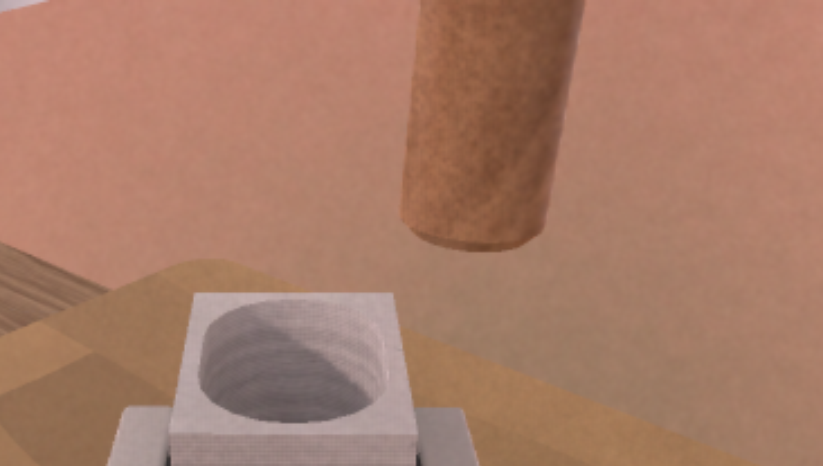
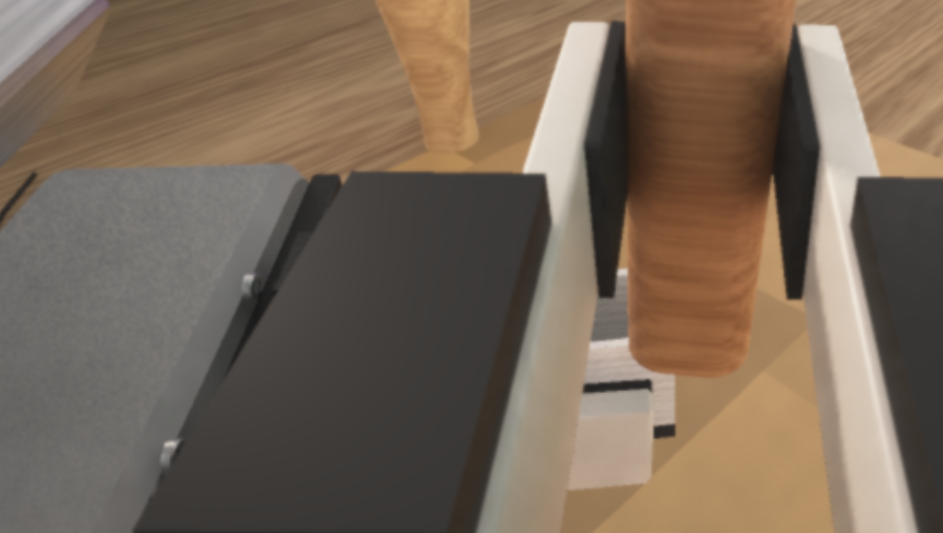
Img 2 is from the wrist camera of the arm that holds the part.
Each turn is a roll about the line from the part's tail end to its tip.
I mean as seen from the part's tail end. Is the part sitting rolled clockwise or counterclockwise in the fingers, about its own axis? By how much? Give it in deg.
Clockwise, 3.6°
